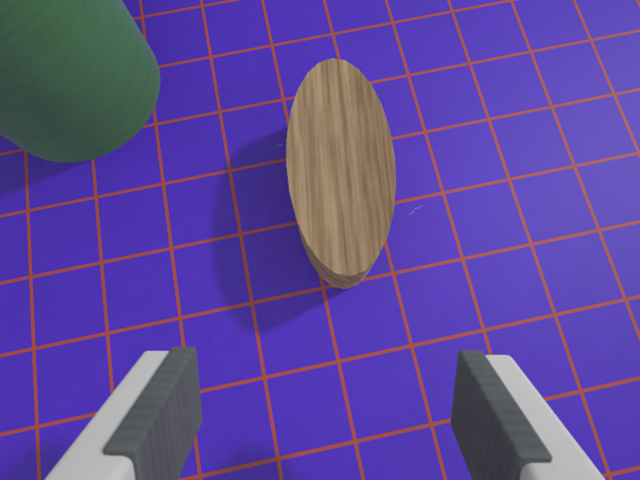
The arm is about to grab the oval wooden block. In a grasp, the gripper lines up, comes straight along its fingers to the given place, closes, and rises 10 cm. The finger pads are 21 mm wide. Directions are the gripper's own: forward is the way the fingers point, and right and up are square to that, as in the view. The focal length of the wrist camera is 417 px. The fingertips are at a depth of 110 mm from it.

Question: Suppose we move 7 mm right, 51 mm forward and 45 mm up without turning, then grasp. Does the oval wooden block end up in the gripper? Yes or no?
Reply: No

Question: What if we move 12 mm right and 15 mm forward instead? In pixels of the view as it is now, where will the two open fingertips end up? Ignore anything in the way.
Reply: (255, 355) and (481, 358)

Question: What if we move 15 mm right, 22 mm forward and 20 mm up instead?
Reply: (263, 285) and (487, 287)
